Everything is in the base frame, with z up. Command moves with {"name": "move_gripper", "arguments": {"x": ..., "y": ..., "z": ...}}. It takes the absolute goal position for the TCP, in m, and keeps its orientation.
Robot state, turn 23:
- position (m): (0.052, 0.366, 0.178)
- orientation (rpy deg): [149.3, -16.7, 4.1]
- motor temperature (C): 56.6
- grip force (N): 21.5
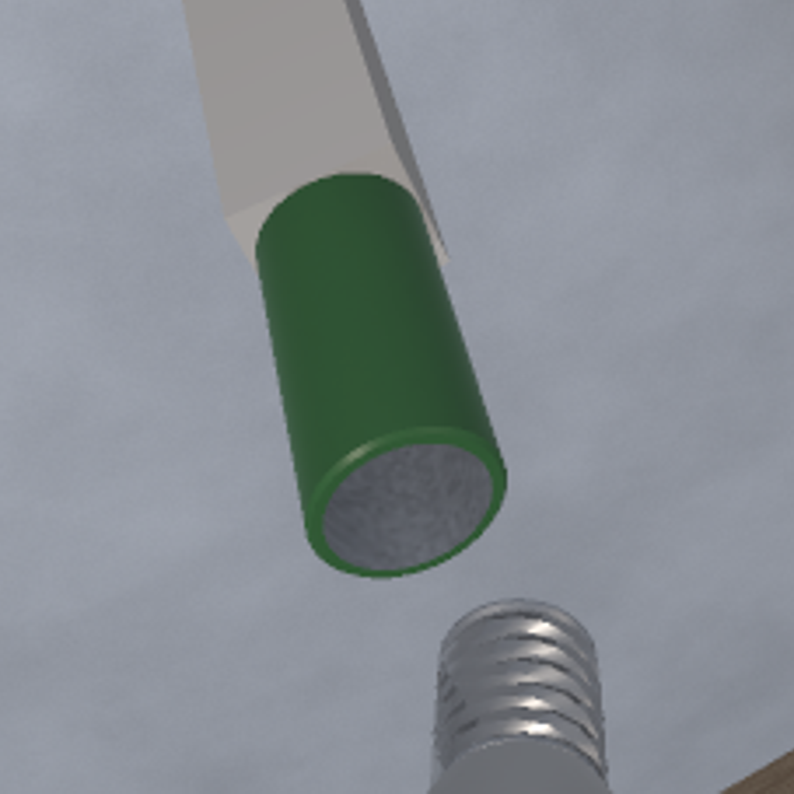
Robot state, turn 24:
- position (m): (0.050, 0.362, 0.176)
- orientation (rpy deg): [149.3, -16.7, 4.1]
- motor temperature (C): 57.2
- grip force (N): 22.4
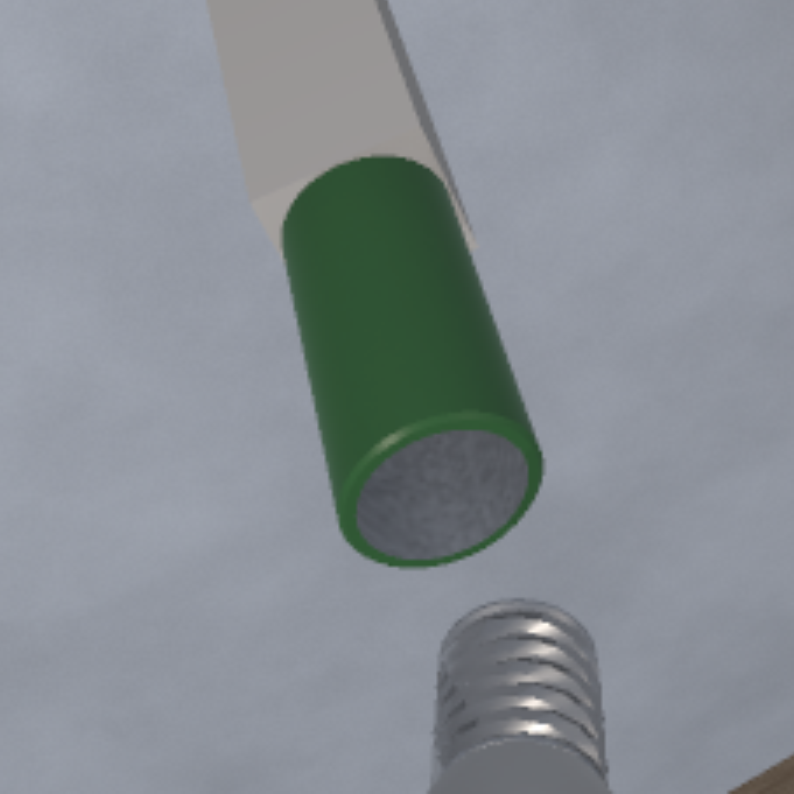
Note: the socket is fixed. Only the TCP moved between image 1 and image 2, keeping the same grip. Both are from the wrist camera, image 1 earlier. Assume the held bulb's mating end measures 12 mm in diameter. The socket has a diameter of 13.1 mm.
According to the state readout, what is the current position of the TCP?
(0.050, 0.362, 0.176)

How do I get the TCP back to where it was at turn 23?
{"name": "move_gripper", "arguments": {"x": 0.052, "y": 0.366, "z": 0.178}}
